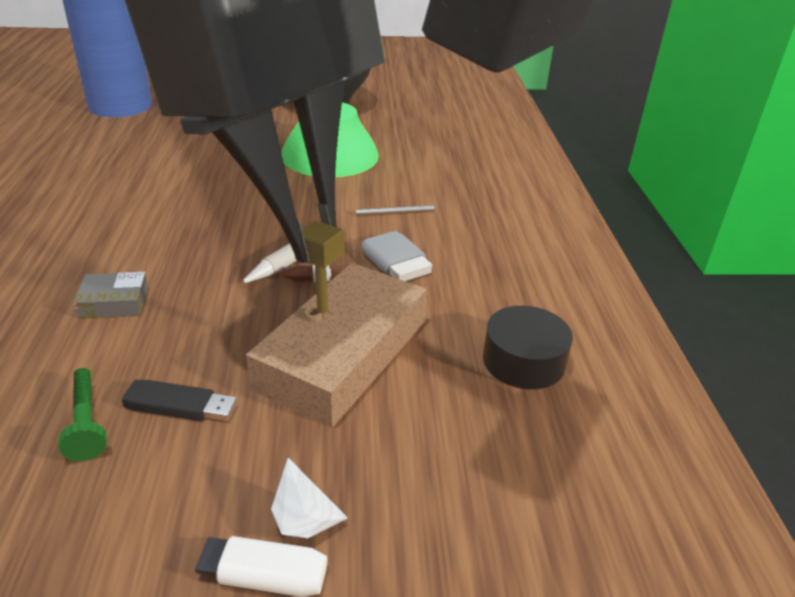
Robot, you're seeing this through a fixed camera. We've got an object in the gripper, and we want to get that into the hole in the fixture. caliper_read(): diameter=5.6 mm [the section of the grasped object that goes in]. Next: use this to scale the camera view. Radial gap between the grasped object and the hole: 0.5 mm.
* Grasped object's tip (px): (322, 311)
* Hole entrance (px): (313, 311)
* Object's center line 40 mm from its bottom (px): (319, 240)
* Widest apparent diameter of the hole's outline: 13 px
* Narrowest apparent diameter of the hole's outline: 8 px
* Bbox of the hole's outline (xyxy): [306, 307, 319, 315]
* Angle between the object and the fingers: 13 degrees
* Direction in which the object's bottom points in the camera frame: [-0.02, 0.82, 0.57]
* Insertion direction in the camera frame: [-0.04, 0.80, 0.59]
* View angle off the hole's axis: 52 degrees
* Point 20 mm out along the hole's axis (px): (311, 279)
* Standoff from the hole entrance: 8 mm
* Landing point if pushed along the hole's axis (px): (323, 324)
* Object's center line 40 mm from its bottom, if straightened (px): (320, 241)
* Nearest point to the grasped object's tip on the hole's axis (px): (312, 298)

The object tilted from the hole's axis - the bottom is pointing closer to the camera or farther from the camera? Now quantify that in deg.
Closer, 2 degrees

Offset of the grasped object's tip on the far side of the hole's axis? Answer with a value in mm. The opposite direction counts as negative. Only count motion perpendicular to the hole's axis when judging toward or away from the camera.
-11

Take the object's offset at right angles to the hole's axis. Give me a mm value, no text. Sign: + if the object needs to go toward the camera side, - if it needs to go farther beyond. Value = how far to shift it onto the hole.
-11
